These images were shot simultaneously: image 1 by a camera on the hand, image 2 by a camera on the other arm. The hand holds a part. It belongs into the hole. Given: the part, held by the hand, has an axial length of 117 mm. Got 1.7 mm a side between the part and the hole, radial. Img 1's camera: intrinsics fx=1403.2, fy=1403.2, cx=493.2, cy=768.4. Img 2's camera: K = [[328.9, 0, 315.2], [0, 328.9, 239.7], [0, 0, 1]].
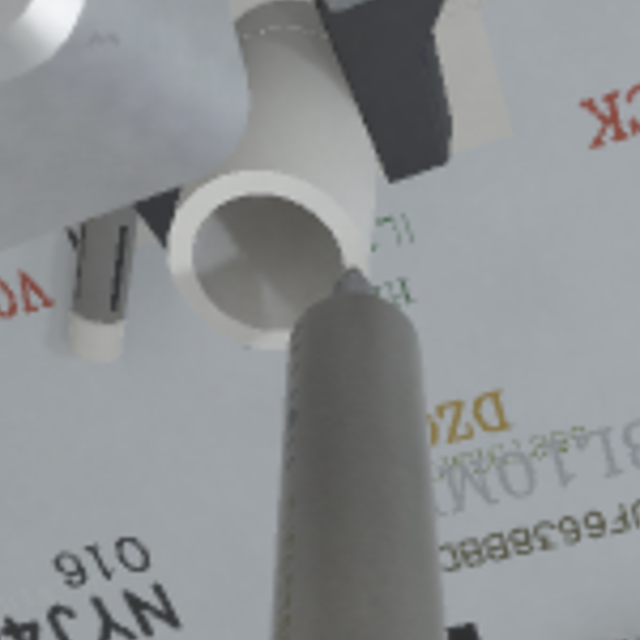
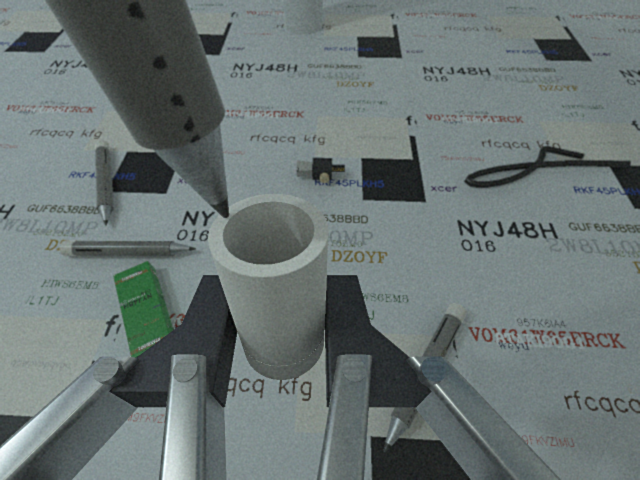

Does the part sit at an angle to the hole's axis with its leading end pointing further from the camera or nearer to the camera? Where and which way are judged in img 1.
Further

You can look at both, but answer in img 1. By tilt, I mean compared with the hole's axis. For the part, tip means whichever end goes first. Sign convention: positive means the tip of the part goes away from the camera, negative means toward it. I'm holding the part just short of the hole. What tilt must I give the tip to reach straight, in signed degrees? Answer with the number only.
-9.0

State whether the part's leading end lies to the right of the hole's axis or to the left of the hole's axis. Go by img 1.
Right

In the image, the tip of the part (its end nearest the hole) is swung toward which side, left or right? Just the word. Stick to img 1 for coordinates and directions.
left
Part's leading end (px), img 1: (354, 271)
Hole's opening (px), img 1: (268, 265)
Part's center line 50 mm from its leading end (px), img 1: (357, 514)
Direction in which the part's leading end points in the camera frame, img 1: [-0.08, -0.68, 0.73]
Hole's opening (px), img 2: (269, 230)
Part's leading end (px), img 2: (225, 215)
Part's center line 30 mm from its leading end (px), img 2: (145, 52)
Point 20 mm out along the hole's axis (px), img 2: (255, 129)
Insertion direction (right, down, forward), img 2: [0.00, 0.70, 0.71]
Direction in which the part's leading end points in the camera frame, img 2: [0.12, 0.62, 0.78]
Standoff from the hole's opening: 0 mm
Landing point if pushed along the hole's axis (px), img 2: (226, 216)
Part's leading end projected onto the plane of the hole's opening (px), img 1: (354, 270)
